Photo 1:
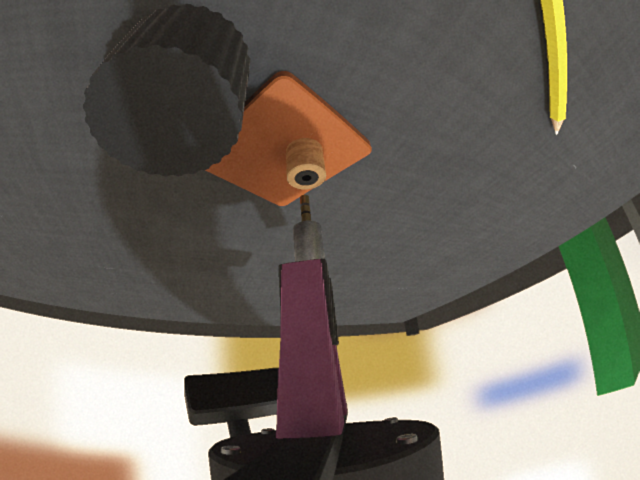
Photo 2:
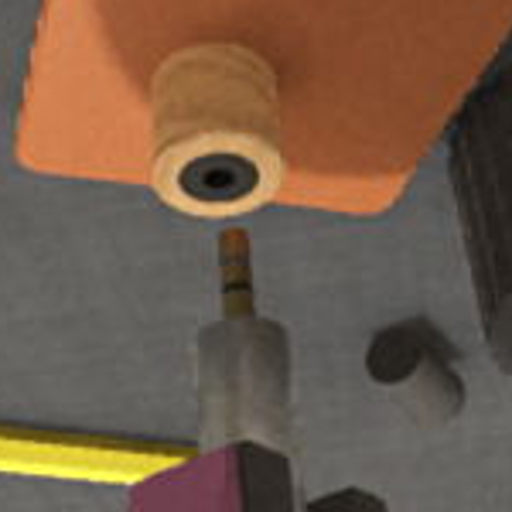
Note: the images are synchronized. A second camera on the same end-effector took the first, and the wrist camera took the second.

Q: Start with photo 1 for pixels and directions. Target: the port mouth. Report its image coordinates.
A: [306, 178]
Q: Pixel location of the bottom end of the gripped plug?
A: [304, 196]
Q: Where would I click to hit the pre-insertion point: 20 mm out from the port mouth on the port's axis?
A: [310, 221]
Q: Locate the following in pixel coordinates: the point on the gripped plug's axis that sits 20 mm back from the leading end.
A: [308, 243]
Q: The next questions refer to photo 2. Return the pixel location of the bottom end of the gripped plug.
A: [233, 232]
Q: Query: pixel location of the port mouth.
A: [218, 178]
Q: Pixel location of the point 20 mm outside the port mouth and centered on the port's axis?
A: [228, 324]
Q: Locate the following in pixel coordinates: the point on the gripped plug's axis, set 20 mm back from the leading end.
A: [245, 391]
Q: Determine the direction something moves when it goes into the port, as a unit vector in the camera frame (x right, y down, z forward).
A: [-0.10, -0.88, 0.46]
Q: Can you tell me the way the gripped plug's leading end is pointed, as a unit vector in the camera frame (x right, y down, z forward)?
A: [-0.10, -0.88, 0.46]
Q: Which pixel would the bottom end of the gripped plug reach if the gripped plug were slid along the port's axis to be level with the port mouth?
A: [228, 172]
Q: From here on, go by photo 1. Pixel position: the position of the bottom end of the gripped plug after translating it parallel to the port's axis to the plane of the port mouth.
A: [302, 178]
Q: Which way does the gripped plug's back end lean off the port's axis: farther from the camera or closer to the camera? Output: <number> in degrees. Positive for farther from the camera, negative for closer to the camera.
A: 0
